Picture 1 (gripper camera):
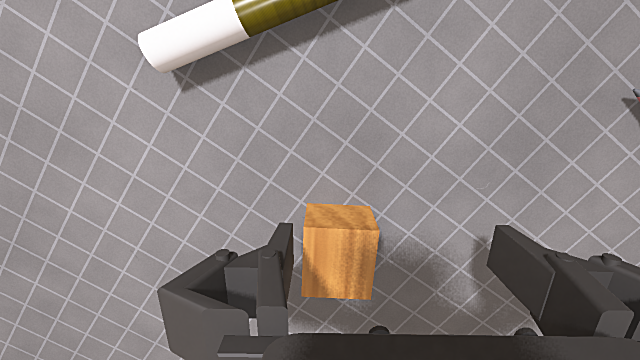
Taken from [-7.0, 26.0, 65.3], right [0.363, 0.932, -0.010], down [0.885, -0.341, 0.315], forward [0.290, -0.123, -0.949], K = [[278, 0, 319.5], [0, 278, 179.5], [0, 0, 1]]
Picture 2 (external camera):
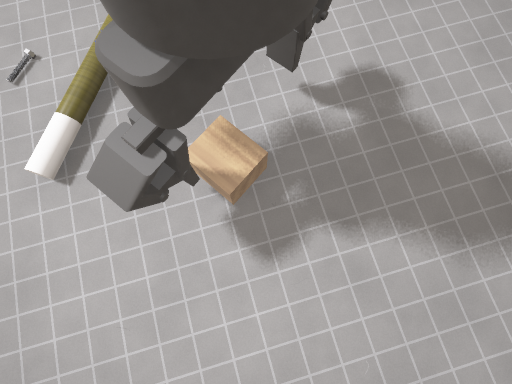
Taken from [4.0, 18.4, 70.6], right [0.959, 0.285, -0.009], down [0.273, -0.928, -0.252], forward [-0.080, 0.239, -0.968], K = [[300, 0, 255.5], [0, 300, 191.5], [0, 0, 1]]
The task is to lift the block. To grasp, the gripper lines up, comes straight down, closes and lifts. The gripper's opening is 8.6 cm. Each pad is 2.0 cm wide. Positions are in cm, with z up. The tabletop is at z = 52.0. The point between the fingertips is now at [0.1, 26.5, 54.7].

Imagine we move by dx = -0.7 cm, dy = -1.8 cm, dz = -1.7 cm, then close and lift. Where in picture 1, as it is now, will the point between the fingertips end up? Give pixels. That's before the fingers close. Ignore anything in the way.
[344, 226]

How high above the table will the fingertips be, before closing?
1.0 cm

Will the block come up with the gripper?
Yes
